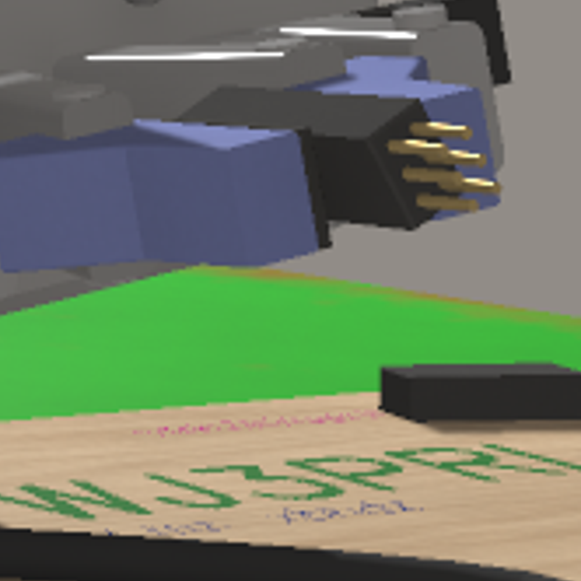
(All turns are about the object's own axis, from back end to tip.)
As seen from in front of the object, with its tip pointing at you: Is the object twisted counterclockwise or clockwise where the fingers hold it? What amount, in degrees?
Counterclockwise, 20.6°
